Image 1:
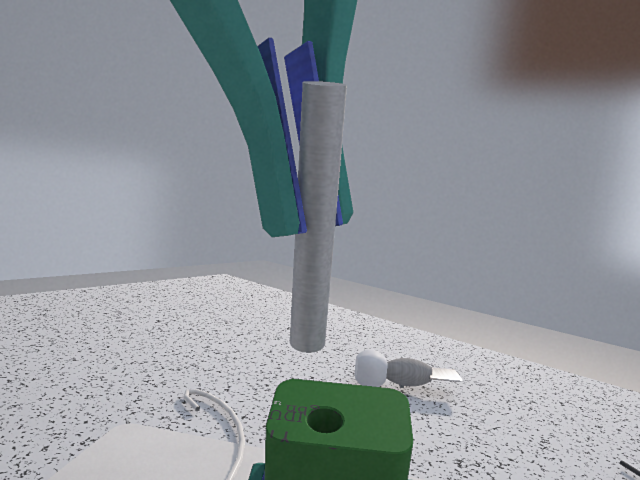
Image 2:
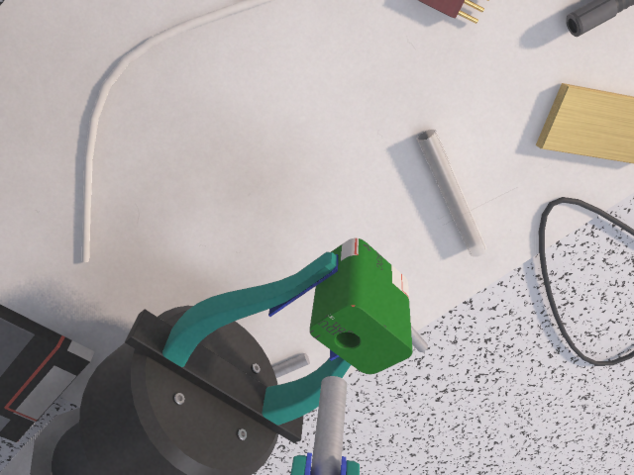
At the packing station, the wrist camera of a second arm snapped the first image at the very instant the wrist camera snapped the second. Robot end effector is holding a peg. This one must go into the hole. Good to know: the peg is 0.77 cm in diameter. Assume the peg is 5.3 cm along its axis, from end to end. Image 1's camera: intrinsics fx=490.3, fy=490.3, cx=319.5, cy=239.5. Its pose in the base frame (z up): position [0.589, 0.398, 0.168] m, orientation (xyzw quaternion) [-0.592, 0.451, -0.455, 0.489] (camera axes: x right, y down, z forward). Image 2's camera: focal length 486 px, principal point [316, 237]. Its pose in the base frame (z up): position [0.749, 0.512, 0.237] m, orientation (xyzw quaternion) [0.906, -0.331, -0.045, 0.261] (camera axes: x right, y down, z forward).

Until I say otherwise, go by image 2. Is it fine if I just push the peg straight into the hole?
No. Swing the peg's back end 2° toward the camera, pivoting on its tip. Move the peg 3.3 mm right and 3.7 mm away from the camera. Then push it straight in.
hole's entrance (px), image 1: [324, 419]
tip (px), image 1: [307, 342]
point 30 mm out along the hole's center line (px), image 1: [332, 301]
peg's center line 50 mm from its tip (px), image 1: [323, 103]
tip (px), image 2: [334, 383]
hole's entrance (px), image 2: [347, 341]
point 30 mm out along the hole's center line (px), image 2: [342, 423]
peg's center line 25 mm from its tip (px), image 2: [326, 467]
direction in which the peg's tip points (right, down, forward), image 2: [0.11, -0.66, 0.75]
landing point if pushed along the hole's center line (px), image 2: [338, 333]
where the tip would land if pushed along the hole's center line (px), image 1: [303, 415]
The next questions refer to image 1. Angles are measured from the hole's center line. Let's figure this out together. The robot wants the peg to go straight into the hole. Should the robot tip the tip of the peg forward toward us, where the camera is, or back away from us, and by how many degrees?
Forward toward us, 2 degrees.
